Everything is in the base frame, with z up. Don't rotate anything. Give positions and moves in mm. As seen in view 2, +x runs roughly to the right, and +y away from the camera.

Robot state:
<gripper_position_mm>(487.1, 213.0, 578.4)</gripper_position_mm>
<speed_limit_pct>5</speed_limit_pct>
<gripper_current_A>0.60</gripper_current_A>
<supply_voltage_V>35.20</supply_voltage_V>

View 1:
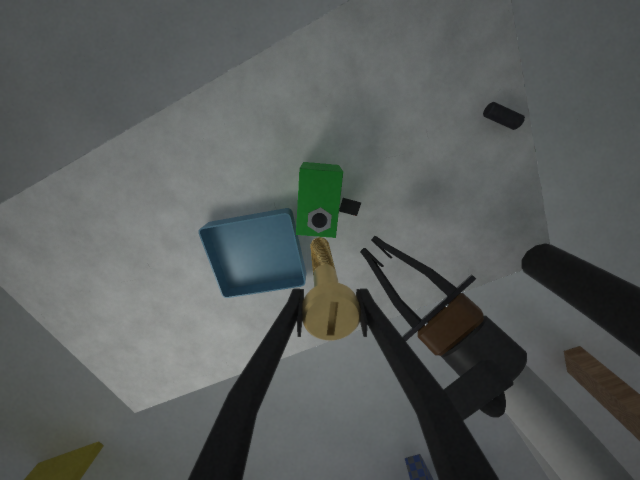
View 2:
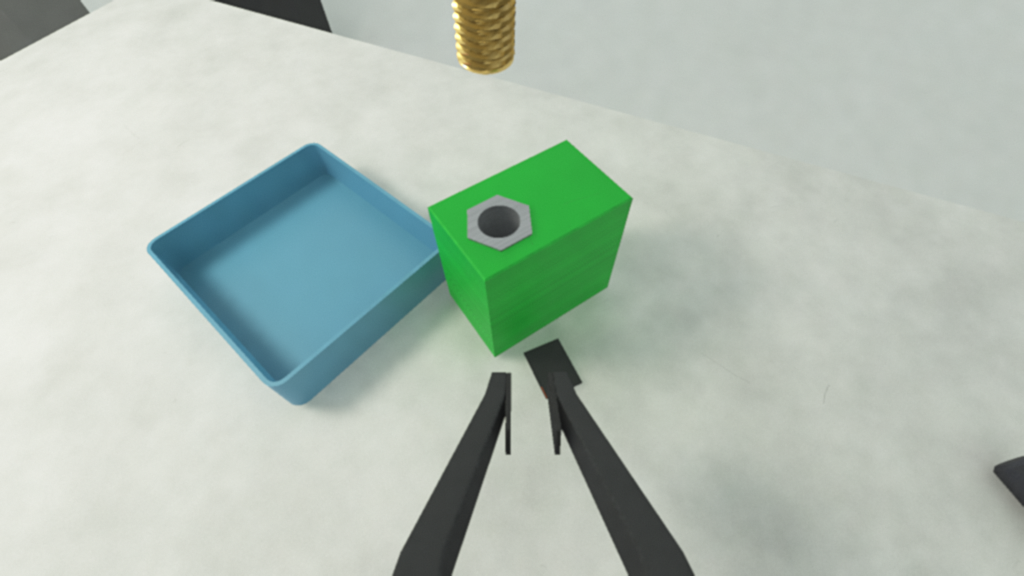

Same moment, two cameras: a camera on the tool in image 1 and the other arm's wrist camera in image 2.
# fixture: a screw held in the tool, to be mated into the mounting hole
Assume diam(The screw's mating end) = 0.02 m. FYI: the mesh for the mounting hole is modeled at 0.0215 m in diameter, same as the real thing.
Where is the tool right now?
(487.1, 213.0, 578.4)
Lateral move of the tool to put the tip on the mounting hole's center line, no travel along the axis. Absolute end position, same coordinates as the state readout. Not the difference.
(487.5, 214.0, 578.4)
